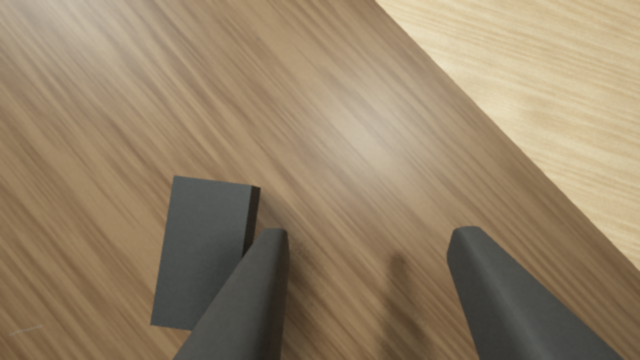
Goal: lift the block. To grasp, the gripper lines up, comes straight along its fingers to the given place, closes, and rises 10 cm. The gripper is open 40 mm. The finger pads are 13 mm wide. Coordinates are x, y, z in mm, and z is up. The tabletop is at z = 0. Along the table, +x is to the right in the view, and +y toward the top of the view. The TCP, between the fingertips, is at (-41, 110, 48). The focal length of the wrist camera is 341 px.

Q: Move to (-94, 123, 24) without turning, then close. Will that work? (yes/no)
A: no

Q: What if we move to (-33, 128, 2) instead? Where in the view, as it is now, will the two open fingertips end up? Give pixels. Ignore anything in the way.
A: (323, 183) and (427, 182)
